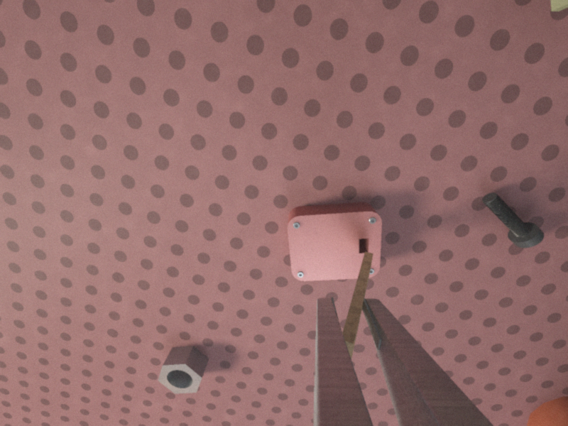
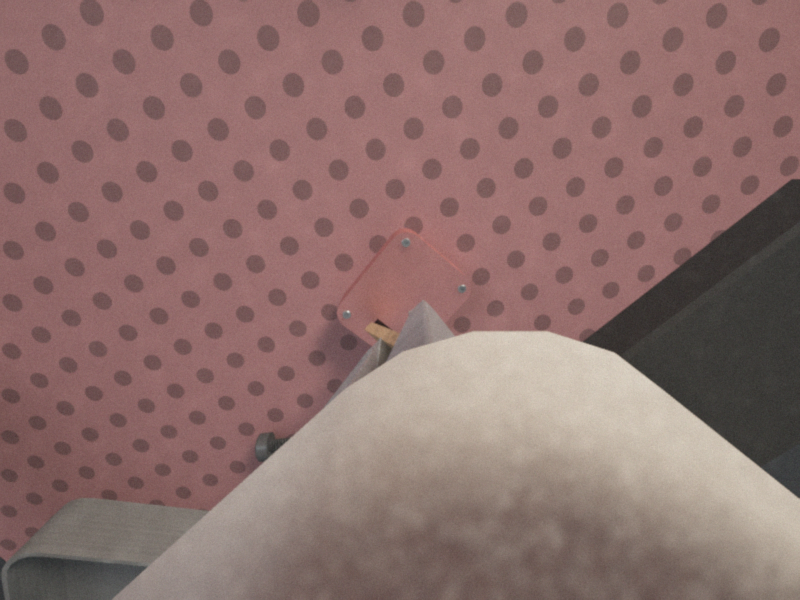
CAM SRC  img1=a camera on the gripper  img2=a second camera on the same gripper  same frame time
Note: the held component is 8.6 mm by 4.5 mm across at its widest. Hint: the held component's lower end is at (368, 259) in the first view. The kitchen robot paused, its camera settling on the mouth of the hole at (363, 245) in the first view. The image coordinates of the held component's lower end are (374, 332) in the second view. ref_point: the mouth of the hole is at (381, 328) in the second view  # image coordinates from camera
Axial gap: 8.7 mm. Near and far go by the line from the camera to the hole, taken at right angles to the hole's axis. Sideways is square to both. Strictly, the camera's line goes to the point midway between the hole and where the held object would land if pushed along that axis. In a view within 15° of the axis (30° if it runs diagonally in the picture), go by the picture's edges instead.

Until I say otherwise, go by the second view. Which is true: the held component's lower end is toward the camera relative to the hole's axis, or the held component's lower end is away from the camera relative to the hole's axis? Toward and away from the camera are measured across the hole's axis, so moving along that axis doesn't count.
Toward
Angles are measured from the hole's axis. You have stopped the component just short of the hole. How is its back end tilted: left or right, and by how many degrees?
Right, 12°
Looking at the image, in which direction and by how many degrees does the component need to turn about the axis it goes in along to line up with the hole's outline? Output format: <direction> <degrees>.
counterclockwise 6
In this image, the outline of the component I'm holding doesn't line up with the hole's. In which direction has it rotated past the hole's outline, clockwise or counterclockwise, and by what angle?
Clockwise, 6°.
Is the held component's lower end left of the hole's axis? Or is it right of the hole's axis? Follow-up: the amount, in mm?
Left, 3.3 mm
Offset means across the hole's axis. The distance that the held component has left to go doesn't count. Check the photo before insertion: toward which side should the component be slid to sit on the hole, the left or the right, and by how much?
The right, 3.3 mm
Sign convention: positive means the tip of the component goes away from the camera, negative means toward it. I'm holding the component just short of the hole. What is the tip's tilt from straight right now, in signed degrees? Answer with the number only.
17
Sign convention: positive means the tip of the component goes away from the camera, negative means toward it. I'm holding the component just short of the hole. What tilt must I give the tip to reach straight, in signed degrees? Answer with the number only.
-17
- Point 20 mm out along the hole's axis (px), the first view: (372, 264)
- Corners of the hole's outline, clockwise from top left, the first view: (358, 238), (368, 238), (368, 252), (358, 253)
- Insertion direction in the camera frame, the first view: [0.05, -0.36, 0.93]
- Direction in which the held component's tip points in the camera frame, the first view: [0.40, -0.36, 0.84]
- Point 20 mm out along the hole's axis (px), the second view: (381, 346)
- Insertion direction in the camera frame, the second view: [-0.04, -0.30, 0.95]
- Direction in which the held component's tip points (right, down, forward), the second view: [-0.26, -0.01, 0.97]
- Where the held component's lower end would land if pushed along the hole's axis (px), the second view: (375, 325)
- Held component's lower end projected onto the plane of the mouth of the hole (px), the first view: (364, 251)
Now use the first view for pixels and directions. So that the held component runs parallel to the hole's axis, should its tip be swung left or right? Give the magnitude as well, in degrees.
Left, 19 degrees
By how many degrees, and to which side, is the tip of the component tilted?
19° to the right
